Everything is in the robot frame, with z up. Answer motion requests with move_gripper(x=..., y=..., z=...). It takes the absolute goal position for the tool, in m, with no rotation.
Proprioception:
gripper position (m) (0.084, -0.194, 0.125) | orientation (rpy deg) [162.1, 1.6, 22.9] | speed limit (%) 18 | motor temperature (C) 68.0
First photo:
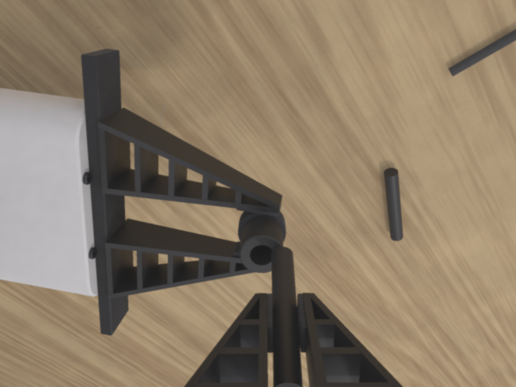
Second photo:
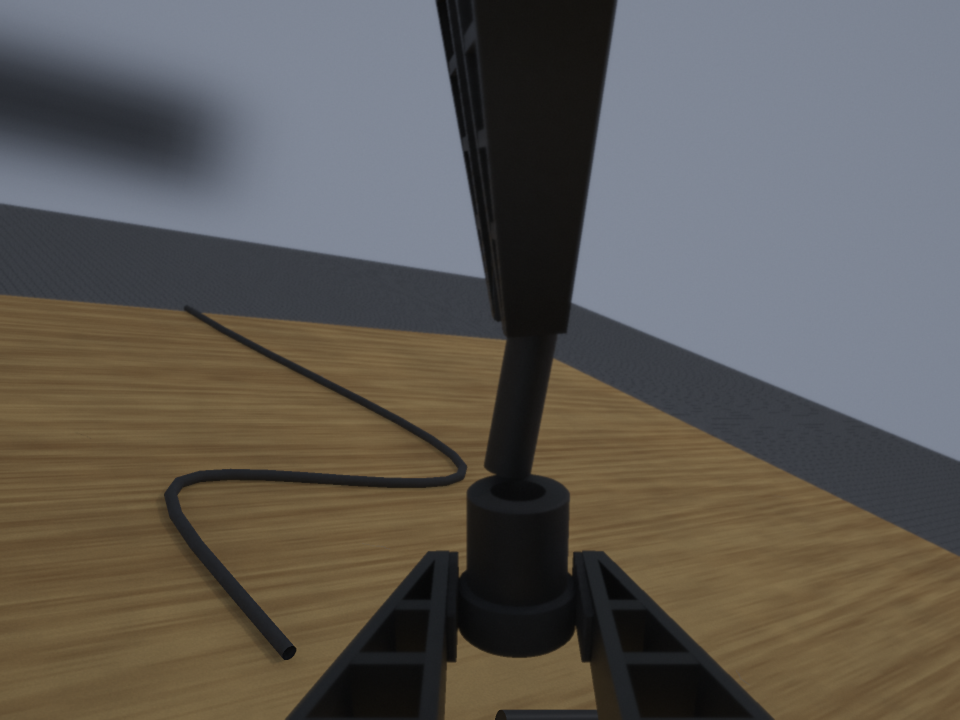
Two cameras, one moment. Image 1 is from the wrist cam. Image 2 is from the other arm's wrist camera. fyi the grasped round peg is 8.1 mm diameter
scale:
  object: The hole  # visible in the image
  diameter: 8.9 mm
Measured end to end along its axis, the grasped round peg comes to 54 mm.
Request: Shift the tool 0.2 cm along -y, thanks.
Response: move_gripper(x=0.084, y=-0.196, z=0.125)
